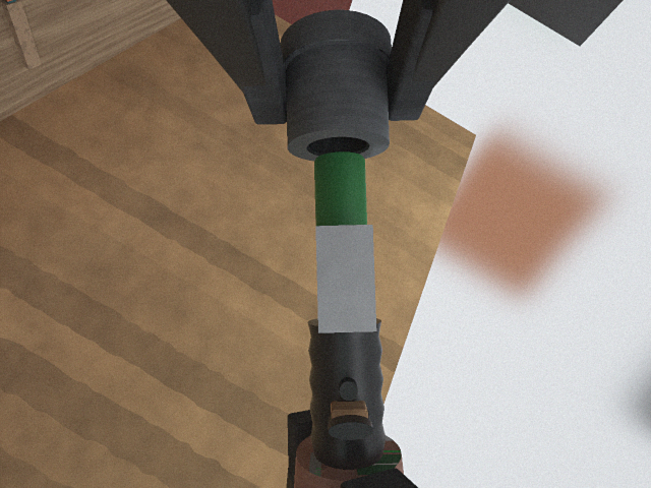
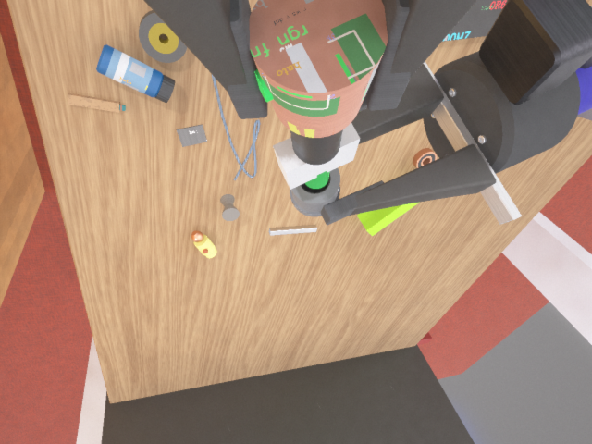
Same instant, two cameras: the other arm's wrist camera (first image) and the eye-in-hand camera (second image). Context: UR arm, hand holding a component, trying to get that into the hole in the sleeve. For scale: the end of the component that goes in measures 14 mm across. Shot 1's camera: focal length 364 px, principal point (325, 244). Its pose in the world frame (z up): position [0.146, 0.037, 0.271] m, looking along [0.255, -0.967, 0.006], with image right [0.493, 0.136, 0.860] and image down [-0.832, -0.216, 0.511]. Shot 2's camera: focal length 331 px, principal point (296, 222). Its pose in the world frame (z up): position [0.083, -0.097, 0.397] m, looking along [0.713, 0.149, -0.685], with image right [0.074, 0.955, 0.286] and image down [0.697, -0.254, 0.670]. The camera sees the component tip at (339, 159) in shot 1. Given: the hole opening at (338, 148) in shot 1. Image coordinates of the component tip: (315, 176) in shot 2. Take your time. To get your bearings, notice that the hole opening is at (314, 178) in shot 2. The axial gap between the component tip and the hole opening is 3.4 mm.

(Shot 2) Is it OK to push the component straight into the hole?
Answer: Yes. It's lined up and straight, so push it straight in.
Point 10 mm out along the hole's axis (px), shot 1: (339, 183)
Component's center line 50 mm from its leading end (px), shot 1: (345, 344)
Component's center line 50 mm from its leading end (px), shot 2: (316, 135)
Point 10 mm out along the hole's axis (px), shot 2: (314, 172)
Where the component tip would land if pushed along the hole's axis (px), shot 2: (315, 178)
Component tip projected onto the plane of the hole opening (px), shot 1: (339, 147)
